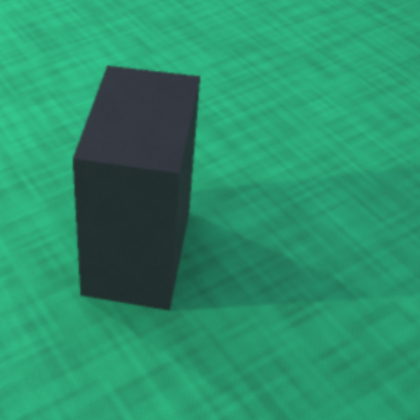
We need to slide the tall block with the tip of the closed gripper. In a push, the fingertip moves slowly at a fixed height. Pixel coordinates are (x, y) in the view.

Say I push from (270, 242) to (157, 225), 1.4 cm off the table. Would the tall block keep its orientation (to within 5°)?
Yes
